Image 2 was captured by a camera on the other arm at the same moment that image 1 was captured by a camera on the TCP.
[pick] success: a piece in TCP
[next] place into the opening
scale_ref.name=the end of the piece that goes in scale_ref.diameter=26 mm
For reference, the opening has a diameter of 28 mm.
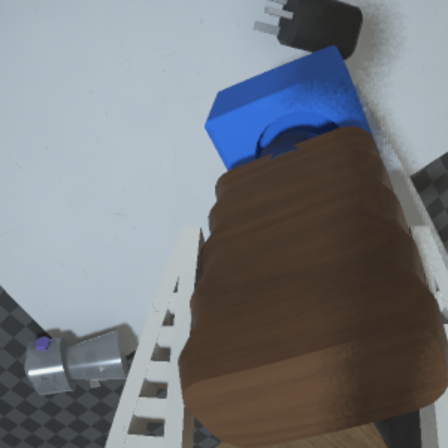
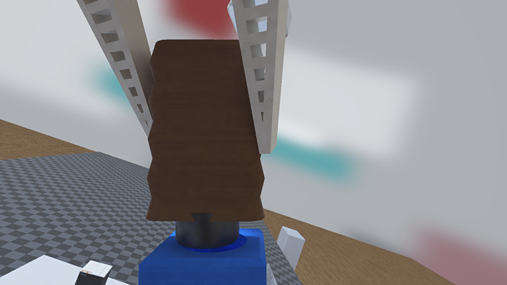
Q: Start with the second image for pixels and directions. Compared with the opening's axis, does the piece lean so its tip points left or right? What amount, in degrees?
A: left, 0.1 degrees

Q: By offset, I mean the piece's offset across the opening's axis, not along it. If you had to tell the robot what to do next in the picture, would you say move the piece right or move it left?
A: I'd say move it right.

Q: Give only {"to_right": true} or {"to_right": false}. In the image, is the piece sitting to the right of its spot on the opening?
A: {"to_right": false}

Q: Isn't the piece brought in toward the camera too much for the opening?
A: Yes
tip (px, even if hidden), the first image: [299, 170]
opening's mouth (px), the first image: [302, 155]
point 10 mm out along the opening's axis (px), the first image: [303, 171]
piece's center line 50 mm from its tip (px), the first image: [308, 284]
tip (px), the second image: [207, 238]
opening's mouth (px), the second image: [214, 240]
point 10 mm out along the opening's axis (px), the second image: [214, 216]
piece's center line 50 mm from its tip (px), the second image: [209, 117]
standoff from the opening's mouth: 2 mm
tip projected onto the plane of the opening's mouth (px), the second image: [207, 242]
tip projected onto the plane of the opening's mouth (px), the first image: [299, 167]
